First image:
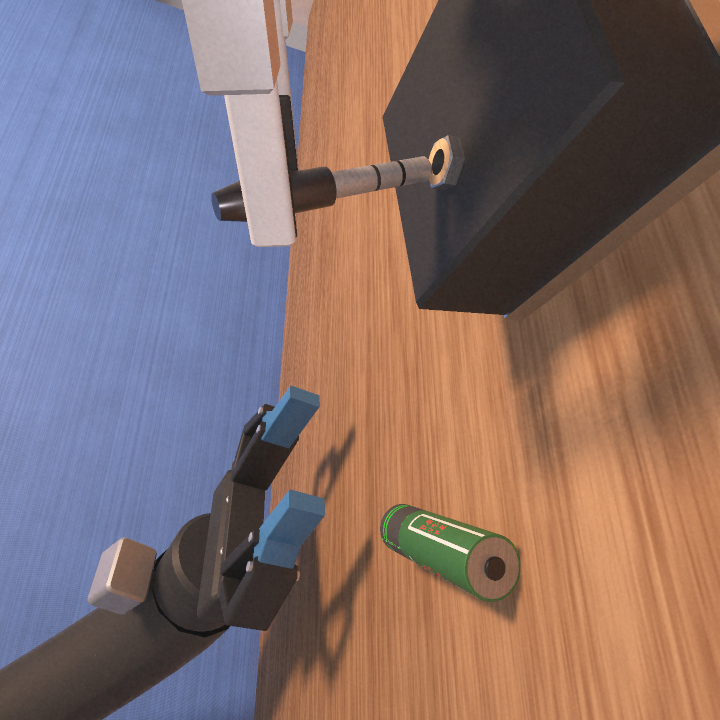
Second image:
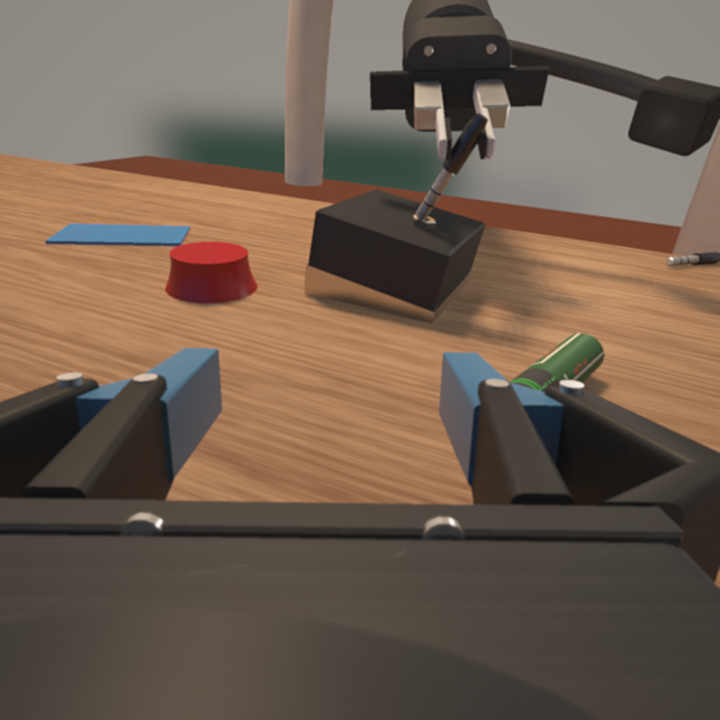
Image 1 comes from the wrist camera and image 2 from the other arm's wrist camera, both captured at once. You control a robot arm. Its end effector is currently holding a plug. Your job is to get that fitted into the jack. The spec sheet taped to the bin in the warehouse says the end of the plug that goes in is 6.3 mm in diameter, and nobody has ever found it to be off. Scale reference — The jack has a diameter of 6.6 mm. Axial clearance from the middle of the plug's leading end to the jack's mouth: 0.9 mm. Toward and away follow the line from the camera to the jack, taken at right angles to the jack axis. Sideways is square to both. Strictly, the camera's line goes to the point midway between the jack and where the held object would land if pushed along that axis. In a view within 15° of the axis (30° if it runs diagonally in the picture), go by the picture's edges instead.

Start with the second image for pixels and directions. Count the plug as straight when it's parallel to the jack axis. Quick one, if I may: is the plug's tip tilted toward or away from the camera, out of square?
Away
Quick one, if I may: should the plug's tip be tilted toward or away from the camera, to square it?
Toward
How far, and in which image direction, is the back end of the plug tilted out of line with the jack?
17° to the right
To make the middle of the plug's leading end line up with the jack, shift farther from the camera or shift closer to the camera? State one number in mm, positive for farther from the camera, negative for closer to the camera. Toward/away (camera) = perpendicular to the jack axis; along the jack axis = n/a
+4
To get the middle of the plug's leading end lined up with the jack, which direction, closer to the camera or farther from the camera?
Farther
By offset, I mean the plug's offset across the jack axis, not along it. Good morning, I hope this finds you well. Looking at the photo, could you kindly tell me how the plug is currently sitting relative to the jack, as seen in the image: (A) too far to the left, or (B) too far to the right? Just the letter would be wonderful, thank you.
A
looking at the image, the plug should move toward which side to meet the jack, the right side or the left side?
the right side
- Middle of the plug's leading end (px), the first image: (427, 168)
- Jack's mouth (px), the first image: (438, 162)
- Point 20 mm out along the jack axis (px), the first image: (366, 148)
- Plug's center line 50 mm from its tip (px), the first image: (249, 200)
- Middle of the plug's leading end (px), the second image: (419, 217)
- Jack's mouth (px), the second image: (424, 218)
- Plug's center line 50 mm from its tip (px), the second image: (473, 132)
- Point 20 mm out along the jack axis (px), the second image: (433, 181)
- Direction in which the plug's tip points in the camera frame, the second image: [-0.44, 0.64, 0.63]
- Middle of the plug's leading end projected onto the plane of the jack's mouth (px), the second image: (419, 219)
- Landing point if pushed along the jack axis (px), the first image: (429, 168)
